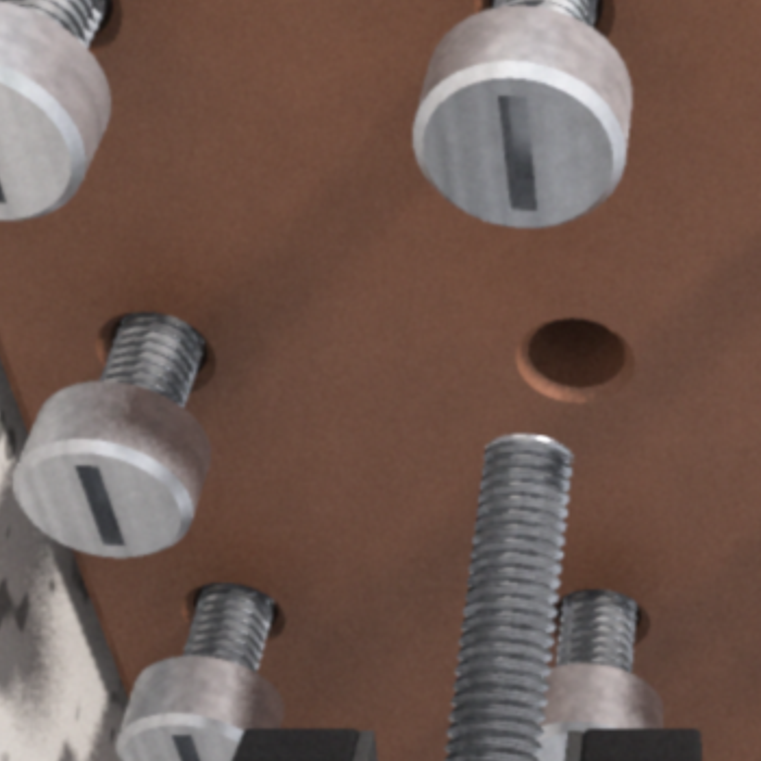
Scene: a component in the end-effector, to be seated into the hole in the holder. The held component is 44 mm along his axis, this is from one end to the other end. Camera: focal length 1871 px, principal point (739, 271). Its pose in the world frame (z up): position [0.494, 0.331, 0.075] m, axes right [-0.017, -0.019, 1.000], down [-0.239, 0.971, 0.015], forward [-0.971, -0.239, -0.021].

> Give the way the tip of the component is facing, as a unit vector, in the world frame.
[-0.26, -0.96, 0.03]
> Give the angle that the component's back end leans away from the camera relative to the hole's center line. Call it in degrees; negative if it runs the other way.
19
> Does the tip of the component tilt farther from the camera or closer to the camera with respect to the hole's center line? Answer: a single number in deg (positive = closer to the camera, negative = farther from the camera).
19
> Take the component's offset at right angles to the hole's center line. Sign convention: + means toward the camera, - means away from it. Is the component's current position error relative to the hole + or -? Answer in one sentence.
The error is -.
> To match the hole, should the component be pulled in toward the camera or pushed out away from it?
Pulled in
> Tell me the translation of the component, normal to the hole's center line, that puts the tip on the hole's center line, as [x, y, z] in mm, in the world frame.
[0.1, -0.1, 3.1]
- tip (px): (529, 450)
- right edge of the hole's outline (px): (624, 367)
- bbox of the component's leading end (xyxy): [486, 432, 572, 468]
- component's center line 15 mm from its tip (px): (509, 614)
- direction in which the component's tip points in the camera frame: [0.06, -0.87, 0.48]
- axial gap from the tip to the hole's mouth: 11 mm
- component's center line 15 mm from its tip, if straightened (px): (509, 586)
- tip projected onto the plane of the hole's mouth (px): (542, 361)
